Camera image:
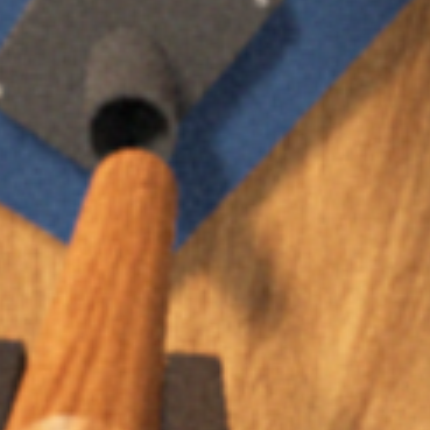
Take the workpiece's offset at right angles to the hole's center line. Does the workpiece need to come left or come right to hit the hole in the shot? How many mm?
Left, 1.4 mm

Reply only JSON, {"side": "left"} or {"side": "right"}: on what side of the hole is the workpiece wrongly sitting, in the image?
{"side": "right"}

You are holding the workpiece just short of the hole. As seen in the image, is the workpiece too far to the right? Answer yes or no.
Yes

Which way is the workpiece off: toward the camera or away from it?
Toward the camera, 5.3 mm.

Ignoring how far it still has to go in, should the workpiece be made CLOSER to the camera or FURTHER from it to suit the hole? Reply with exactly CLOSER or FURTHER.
FURTHER

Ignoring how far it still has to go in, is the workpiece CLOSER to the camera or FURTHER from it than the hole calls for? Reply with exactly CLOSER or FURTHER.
CLOSER

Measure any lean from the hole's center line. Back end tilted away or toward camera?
toward

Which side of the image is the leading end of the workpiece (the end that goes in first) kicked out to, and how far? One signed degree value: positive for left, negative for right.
-4°

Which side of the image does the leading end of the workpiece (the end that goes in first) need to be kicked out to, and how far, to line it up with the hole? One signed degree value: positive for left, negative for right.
4°
